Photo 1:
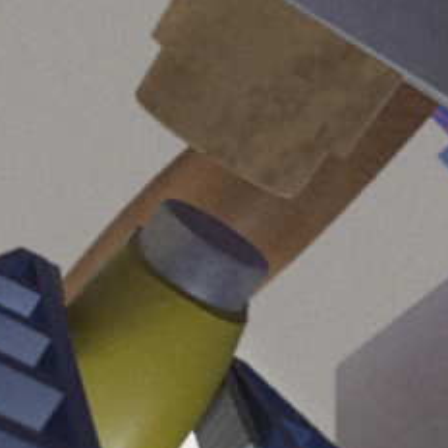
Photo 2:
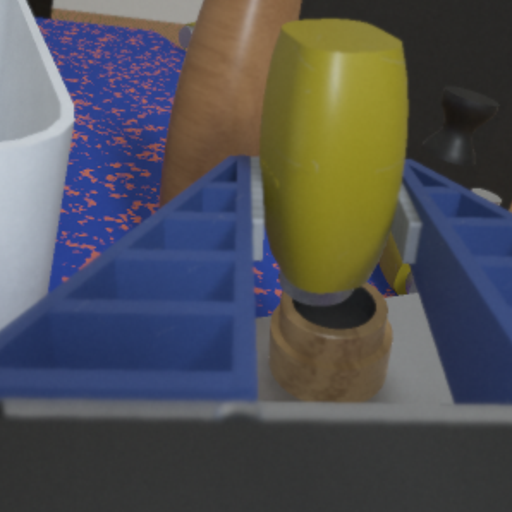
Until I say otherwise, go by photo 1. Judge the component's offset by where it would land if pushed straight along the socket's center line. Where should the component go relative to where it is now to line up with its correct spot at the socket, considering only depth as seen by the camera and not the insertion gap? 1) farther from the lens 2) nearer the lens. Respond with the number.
1
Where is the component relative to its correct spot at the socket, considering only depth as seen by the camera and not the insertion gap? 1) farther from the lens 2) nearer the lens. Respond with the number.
2
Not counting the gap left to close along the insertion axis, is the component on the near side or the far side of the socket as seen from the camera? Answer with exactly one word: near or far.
near
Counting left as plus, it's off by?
-6.6 mm
